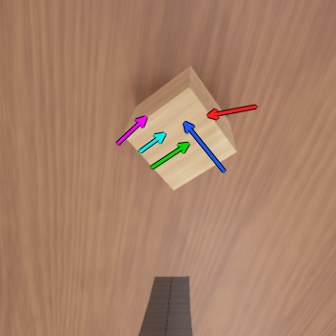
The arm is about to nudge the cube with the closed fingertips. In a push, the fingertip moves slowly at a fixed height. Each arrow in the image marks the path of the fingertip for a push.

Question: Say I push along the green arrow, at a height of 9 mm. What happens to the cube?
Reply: It slides, and turns counterclockwise by about 30° (seen from above).
